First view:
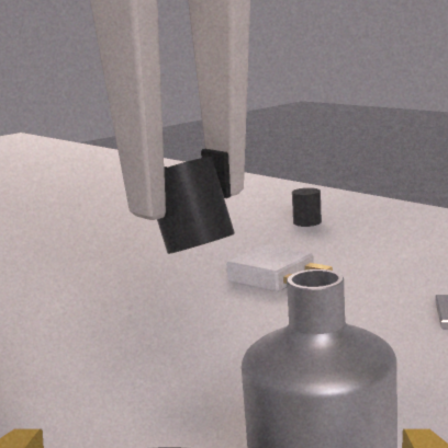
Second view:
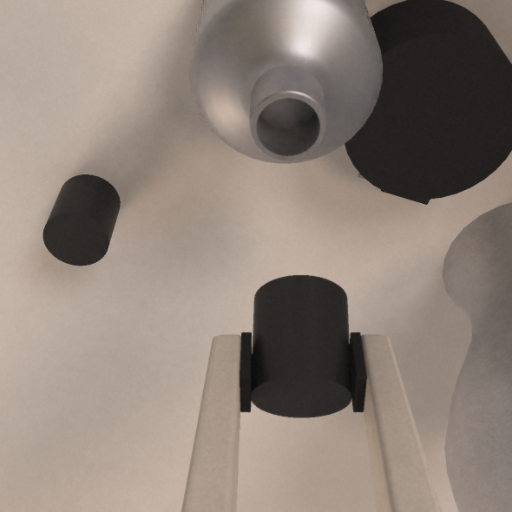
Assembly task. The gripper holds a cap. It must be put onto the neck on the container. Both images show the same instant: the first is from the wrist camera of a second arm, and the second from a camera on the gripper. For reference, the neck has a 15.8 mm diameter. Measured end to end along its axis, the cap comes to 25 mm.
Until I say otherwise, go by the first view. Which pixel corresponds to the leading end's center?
[201, 244]
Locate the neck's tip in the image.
[315, 278]
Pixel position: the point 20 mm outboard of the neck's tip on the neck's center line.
[312, 208]
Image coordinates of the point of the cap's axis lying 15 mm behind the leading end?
[187, 197]
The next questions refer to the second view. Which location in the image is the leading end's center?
[300, 299]
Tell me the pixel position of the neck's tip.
[288, 127]
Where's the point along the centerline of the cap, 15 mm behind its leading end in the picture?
[300, 357]
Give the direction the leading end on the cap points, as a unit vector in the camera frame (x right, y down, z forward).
[0.02, -0.82, 0.57]
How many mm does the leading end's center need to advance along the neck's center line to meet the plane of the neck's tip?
3.6 mm
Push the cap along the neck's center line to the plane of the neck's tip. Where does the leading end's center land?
[300, 289]
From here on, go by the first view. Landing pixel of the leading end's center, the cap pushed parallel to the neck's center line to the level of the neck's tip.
[202, 255]
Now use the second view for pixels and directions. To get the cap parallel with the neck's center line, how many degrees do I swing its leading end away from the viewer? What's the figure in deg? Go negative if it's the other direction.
19
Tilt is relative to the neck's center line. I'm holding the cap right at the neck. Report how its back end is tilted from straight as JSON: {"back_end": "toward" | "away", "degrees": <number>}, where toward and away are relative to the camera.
{"back_end": "away", "degrees": 19}
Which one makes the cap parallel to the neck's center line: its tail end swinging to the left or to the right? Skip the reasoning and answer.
Right
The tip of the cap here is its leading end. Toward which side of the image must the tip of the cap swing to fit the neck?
Left
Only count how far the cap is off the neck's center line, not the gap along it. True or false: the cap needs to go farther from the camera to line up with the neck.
False
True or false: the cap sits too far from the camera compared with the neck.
True
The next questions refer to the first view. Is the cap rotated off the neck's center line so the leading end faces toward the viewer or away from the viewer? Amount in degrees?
15° toward
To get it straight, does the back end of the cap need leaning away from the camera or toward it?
Toward the camera
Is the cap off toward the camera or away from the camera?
away from the camera
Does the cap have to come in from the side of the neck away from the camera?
Yes
